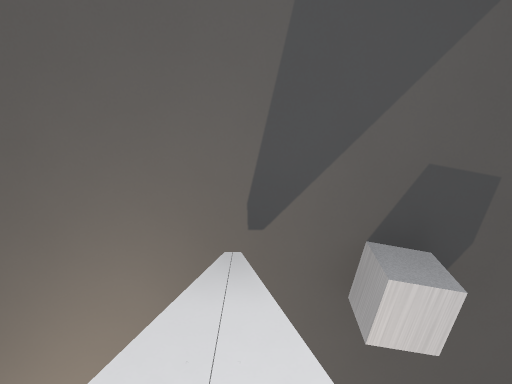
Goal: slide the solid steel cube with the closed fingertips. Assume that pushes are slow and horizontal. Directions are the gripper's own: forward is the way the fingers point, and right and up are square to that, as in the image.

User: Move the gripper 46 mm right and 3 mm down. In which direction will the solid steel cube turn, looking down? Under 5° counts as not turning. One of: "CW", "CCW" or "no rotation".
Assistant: CW

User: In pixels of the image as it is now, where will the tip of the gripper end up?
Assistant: (379, 270)

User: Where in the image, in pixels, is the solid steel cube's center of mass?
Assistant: (400, 295)
